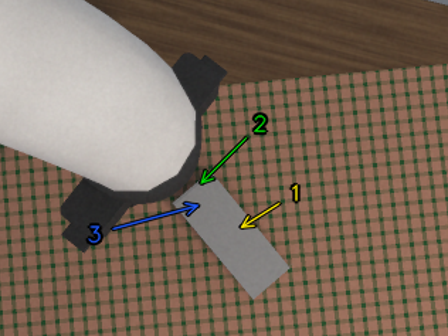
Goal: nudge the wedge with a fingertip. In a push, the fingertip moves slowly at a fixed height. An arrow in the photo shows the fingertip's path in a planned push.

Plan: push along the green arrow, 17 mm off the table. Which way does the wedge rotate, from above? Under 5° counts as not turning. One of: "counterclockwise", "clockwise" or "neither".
counterclockwise
